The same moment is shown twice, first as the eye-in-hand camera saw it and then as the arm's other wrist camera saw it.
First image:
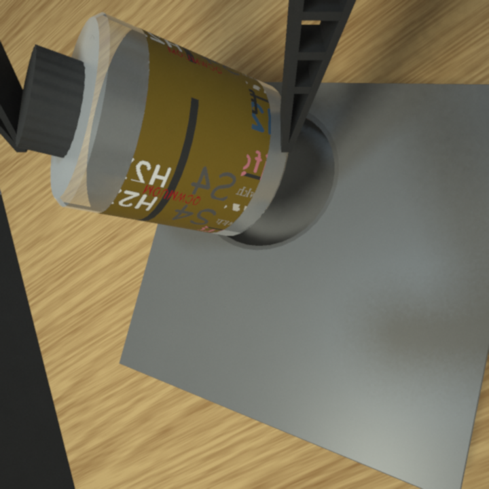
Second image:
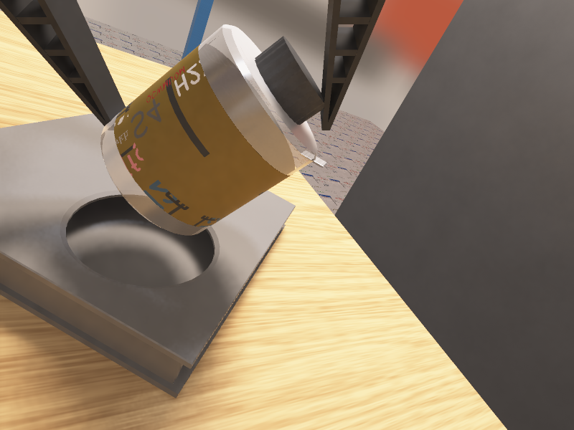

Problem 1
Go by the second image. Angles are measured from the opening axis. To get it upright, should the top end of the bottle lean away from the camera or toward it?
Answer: away

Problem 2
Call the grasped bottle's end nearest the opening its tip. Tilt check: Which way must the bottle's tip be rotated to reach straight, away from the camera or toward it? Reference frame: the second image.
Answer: The tip must be rotated 7° toward the camera.

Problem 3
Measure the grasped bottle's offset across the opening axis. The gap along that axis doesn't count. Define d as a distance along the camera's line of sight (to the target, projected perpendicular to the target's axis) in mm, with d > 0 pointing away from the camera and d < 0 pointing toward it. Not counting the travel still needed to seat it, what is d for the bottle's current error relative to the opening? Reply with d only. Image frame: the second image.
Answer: 4.4

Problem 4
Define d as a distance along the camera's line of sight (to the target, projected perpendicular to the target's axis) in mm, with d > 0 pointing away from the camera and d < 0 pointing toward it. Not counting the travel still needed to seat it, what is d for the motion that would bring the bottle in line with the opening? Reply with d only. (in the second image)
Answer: -4.4

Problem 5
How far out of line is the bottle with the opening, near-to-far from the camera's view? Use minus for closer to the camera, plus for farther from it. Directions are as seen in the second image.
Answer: +4.4 mm

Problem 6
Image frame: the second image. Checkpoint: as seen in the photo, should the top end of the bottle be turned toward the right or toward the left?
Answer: left

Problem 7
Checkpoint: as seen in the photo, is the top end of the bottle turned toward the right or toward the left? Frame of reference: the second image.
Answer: right

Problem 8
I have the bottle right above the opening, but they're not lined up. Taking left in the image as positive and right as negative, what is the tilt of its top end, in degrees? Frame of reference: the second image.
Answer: -30°

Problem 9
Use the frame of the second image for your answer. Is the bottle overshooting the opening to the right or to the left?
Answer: left
